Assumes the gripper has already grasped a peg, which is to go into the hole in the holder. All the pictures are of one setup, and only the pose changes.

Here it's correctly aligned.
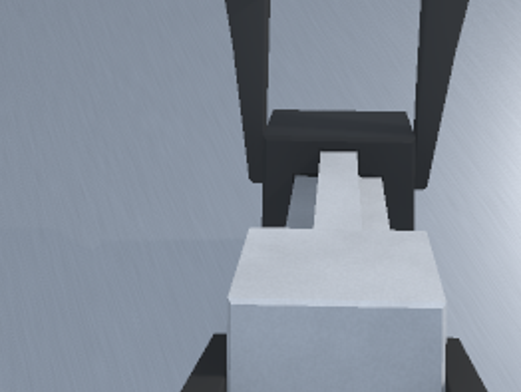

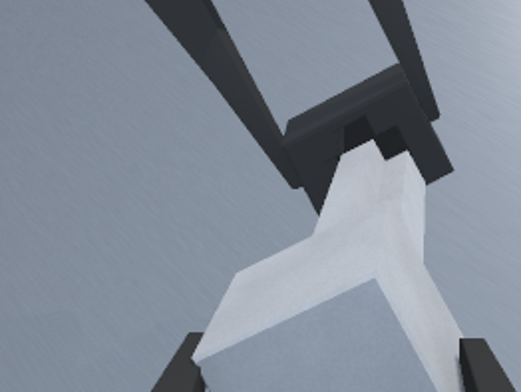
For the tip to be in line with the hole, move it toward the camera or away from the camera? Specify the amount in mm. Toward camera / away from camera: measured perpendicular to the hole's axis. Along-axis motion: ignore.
toward, 3 mm
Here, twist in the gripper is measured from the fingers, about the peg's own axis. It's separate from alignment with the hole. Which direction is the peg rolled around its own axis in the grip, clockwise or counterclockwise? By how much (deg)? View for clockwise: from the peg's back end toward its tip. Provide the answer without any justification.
counterclockwise, 30°
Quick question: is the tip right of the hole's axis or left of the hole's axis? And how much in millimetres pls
right, 3 mm
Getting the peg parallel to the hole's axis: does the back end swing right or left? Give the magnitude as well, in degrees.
right, 8°
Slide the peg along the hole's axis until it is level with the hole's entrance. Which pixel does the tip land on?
(375, 165)

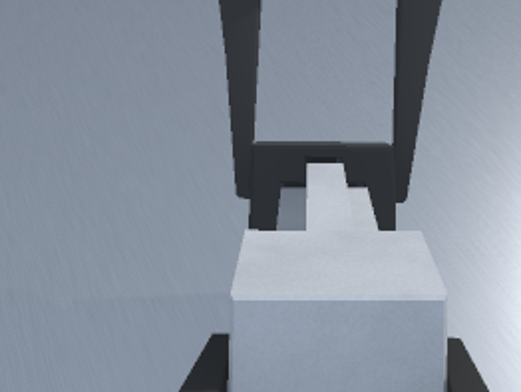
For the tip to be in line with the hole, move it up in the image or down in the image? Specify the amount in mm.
0 mm
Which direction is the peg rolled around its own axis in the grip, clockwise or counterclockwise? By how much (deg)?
0°
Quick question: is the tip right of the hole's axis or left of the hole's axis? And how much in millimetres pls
0 mm
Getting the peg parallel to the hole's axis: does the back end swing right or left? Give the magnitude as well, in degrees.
0°
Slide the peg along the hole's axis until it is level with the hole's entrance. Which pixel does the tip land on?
(322, 202)

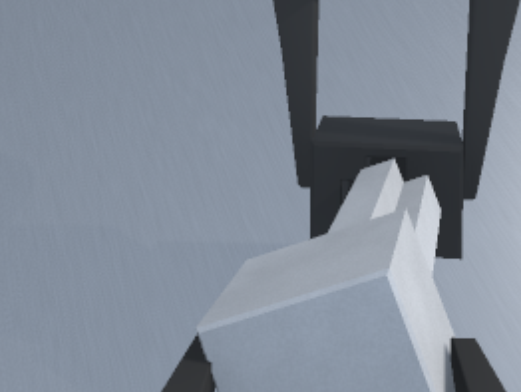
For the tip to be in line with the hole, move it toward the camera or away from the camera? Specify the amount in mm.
0 mm
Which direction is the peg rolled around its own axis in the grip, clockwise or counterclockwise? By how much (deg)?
counterclockwise, 22°
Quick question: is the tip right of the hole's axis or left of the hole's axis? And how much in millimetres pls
right, 4 mm
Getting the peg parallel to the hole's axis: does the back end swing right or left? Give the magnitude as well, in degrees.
right, 6°
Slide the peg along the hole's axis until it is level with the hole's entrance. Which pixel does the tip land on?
(393, 202)

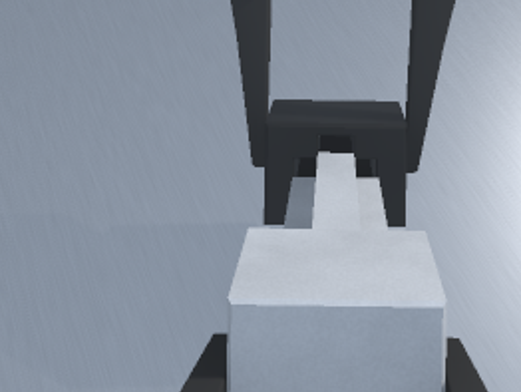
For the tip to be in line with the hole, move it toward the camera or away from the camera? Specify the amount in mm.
0 mm
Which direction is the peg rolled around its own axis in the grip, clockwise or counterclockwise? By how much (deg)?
0°
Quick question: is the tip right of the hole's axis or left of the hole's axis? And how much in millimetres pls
0 mm
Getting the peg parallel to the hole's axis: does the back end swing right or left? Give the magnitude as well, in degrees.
0°
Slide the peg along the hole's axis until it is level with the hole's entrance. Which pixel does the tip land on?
(335, 177)
